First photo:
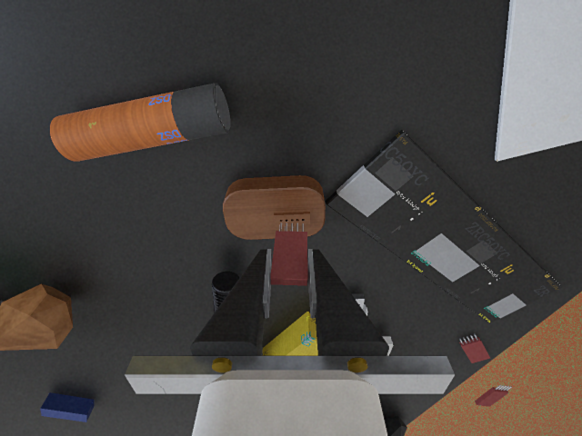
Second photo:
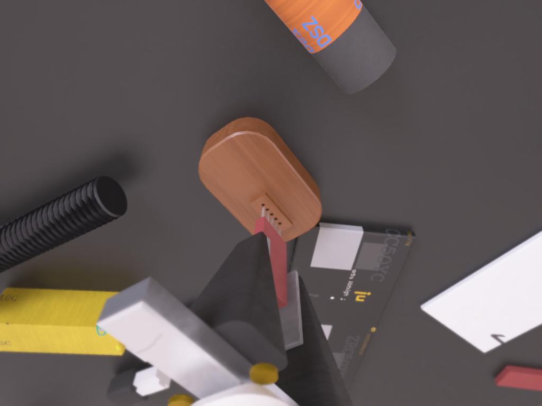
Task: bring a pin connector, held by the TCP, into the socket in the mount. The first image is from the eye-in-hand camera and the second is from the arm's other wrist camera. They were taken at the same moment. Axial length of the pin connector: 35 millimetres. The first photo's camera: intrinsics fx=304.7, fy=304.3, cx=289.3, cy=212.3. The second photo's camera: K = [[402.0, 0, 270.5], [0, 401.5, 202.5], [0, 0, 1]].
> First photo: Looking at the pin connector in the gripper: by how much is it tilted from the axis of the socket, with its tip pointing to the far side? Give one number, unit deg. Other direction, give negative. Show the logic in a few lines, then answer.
Tip at (292, 223)
30 mm back along its center line: (289, 272)
If it were straight, that would be at (292, 271)
The difference has a component of 0.0 px to the far side
At about 1.84 px/mm, that's 0.0 / 1.84 = 0.0 mm
Its back end leans asin(0.0 / 30) = 0° that way
Answer: 0
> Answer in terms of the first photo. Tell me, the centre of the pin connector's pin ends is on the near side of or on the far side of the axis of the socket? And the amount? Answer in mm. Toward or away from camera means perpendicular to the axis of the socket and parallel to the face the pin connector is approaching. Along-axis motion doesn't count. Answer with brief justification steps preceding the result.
The first photo: tip at (292, 223), socket at (292, 220)
The second photo: tip at (271, 219), socket at (271, 214)
Let g be the gap along the axis, d the offset away from the first photo's camera, and s the offset to the right in the first photo
s ≈ 0.0 mm
In the first photo it looks 1.6 mm out along the axis: 0.6 g + 0.8 d = 1.6
In the second photo it looks 0.0 mm across the axis (right is positive): -0.84 d + 0.55 s = 0.0
Solving: g = 2.7 mm, d = 0.0 mm
Answer: 0.0 mm
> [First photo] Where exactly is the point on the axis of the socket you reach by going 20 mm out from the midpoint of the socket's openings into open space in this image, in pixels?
(292, 249)
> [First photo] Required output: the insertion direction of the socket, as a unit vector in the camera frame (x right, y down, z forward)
[0.00, -0.58, 0.81]
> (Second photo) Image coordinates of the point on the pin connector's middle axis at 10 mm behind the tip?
(271, 236)
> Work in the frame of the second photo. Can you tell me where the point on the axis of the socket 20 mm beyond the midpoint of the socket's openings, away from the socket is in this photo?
(271, 253)
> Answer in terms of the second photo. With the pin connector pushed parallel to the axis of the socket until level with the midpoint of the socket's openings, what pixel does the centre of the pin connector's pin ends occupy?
(271, 214)
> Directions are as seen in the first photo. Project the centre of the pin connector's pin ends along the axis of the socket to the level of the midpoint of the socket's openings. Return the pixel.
(292, 220)
